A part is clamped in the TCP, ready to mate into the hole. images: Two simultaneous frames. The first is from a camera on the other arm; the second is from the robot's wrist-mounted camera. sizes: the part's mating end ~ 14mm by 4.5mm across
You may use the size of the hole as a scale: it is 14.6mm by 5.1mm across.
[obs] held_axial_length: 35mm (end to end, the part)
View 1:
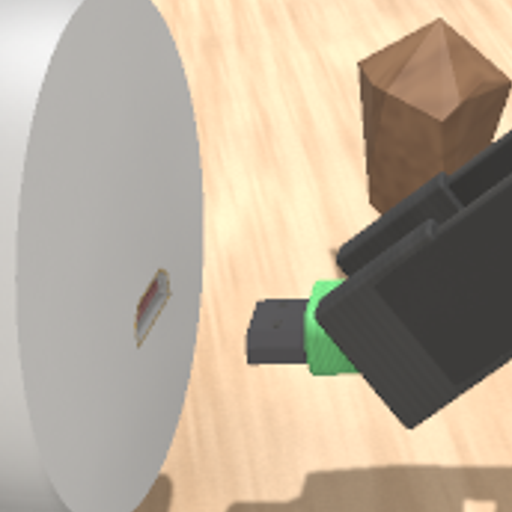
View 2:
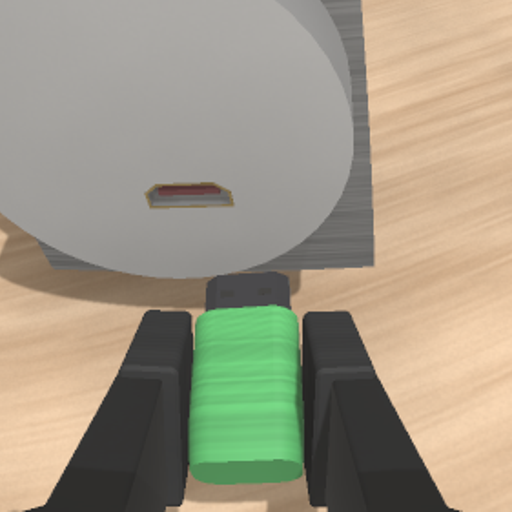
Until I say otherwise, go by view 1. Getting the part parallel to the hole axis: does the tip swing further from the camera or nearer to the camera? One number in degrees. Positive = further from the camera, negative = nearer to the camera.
5

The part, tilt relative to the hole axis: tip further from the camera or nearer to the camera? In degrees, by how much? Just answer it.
nearer, 5°

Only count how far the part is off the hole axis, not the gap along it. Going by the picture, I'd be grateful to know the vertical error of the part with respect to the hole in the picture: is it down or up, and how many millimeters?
Down, 3.3 mm

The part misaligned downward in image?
Yes

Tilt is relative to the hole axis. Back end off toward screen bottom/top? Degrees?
Toward screen top, 3°

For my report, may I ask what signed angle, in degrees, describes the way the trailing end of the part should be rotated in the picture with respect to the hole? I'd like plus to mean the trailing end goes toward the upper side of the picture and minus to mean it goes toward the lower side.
-3°

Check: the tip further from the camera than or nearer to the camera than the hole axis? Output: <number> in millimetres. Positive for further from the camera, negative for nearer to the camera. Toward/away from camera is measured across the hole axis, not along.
13.8

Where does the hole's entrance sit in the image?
[151, 303]

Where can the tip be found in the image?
[253, 328]

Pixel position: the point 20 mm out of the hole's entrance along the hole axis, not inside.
[287, 306]

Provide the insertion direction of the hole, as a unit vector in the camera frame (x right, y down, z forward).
[-0.98, 0.01, 0.22]

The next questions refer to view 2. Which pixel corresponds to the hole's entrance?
[187, 195]

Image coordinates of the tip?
[247, 280]

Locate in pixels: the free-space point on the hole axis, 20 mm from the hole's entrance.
[166, 287]

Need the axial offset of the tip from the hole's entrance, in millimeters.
11.3 mm

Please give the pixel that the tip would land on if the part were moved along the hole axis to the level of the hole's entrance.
[253, 230]

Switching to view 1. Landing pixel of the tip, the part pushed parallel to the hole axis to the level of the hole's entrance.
[180, 326]

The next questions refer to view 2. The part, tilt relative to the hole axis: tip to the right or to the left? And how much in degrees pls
left, 5°

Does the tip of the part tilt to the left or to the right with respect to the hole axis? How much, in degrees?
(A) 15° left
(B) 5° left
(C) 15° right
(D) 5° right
B
